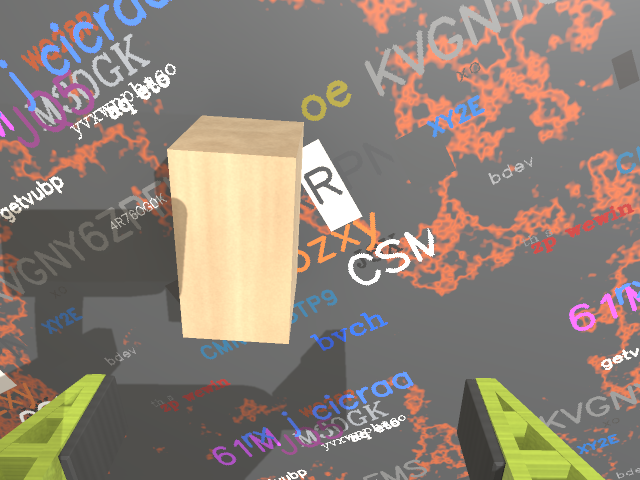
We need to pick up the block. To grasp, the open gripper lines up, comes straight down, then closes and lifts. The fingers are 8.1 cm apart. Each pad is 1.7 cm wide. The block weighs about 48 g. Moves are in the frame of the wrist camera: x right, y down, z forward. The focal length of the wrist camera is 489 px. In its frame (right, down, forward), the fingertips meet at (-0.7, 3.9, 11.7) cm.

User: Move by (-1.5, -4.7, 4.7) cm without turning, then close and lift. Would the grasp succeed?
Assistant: Yes.
